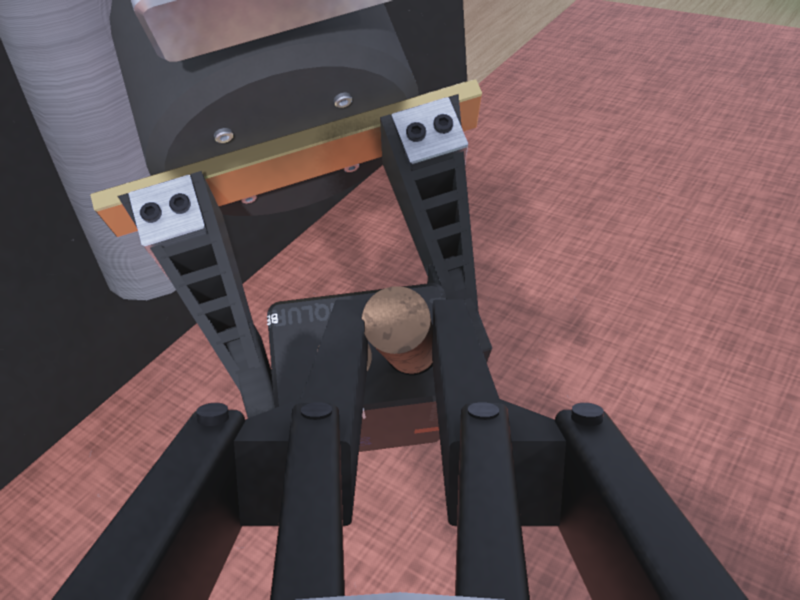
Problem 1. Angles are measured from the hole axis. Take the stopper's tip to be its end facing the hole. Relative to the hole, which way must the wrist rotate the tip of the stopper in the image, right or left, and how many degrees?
Left, 6 degrees
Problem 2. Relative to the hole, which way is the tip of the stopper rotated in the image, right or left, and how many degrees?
Right, 6 degrees
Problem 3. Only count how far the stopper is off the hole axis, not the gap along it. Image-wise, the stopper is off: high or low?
Low
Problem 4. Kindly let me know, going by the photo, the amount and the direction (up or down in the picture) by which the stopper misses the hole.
Down, 1.7 mm
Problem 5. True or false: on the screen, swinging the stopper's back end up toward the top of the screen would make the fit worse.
False
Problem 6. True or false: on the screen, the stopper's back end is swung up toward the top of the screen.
False
